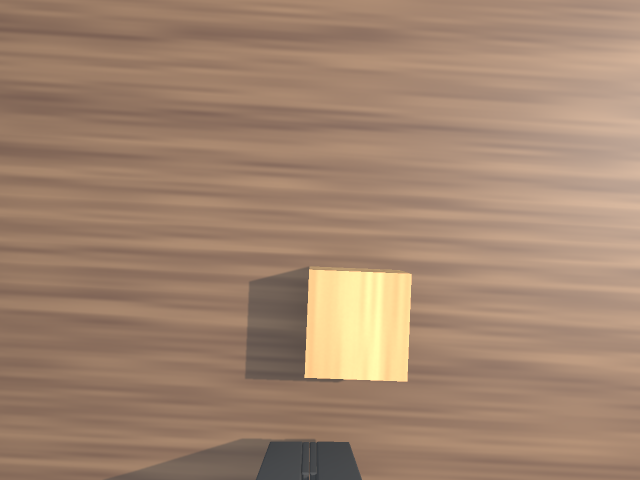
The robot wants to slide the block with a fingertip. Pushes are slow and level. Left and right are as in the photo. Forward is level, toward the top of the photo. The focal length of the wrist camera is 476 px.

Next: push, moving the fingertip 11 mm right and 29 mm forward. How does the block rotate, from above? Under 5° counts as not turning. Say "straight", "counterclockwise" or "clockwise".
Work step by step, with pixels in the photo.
The push goes from (309, 459) to (345, 358).
In the photo, it goes mostly up.
The center of mass is at (355, 320).
The push's line passes through the center of mass.
Pushing up, through the center of mass, slides it with almost no turn.
Answer: straight
